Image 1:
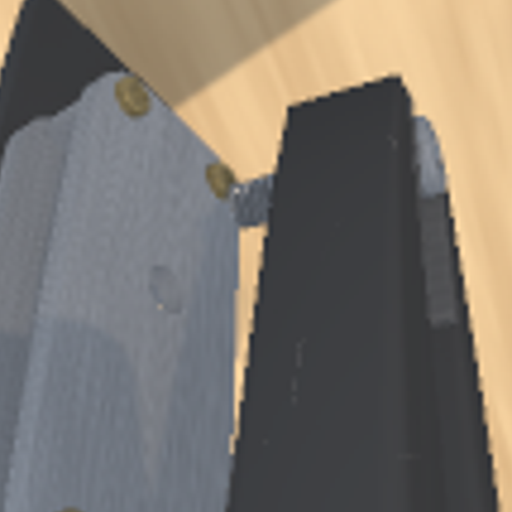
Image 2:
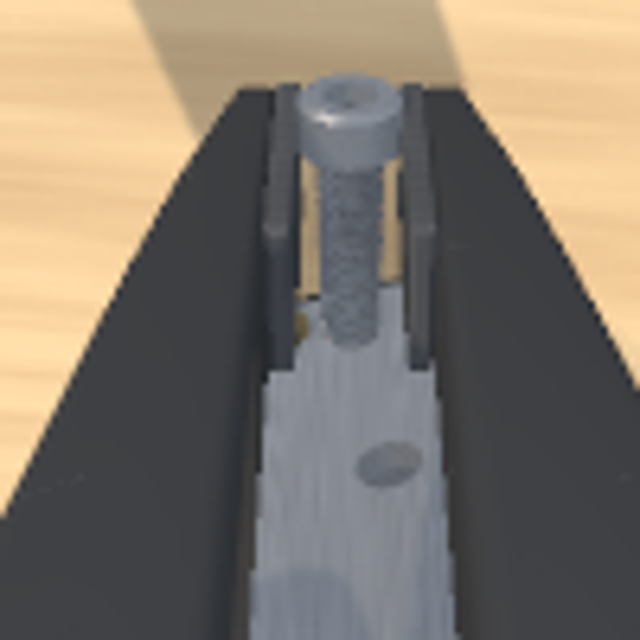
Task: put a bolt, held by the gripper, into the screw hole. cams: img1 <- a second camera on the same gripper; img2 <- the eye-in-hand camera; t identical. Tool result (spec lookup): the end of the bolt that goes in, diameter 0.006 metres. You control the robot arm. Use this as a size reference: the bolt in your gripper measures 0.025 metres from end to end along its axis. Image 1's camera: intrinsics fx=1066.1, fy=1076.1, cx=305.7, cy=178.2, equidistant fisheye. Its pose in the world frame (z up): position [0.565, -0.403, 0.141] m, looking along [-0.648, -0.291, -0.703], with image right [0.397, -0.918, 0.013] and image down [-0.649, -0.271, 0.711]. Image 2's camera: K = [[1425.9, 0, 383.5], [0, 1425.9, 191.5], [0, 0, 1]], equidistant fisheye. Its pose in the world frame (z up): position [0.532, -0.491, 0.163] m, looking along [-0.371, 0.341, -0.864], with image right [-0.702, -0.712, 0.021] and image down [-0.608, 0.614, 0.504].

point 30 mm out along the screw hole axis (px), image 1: [372, 190]
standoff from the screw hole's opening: 1.15 cm
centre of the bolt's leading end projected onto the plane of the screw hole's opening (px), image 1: [166, 243]
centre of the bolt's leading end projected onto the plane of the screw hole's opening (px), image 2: [378, 421]
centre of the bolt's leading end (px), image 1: [237, 207]
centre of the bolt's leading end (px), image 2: [350, 331]
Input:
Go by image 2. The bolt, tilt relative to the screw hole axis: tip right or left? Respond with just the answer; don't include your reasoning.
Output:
left
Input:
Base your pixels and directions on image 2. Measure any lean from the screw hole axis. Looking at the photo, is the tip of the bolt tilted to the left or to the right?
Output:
To the left.
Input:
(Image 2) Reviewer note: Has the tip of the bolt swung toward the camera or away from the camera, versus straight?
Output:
The tip has swung 3° away from the camera.
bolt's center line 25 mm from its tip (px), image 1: [433, 153]
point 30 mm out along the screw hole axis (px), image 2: [310, 204]
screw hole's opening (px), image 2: [389, 464]
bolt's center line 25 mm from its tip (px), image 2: [349, 98]
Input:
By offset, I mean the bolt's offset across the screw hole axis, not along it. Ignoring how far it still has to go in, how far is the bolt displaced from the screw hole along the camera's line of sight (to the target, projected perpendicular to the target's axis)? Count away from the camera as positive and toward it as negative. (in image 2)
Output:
+6.9 mm
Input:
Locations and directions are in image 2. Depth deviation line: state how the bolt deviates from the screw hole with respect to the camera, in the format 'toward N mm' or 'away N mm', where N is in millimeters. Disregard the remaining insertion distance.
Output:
away 6.9 mm
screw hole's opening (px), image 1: [167, 289]
